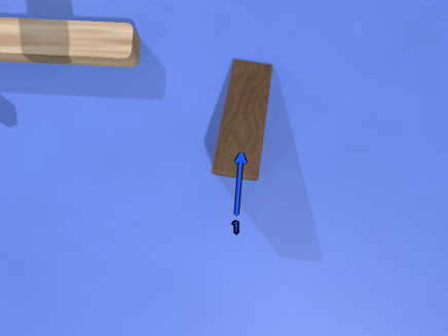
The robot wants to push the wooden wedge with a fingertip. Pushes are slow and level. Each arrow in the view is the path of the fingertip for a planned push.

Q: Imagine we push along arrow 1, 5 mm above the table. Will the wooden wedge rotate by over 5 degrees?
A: No.
